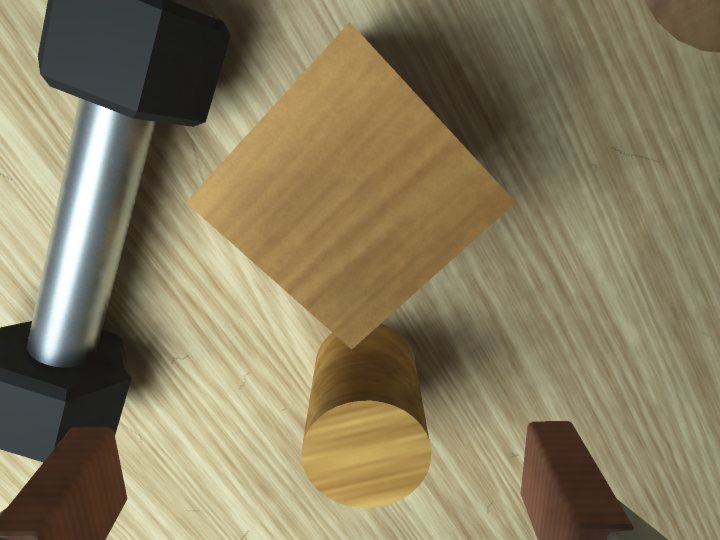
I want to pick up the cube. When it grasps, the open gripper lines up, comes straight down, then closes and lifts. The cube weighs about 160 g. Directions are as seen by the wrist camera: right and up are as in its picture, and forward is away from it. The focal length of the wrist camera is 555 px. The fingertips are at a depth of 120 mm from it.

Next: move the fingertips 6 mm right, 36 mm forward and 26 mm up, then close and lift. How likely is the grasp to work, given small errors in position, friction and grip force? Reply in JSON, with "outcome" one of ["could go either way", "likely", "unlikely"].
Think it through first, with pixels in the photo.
Open fingertips: [197, 326] and [505, 322]
Their height above the table: 75 mm
Way in: clear.
Between the pads: nothing. They close 10 mm short of it.
Answer: {"outcome": "unlikely"}

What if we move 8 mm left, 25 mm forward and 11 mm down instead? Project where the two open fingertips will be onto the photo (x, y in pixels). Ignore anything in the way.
[131, 471] and [464, 467]

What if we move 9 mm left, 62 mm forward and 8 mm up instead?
[174, 373] and [439, 369]
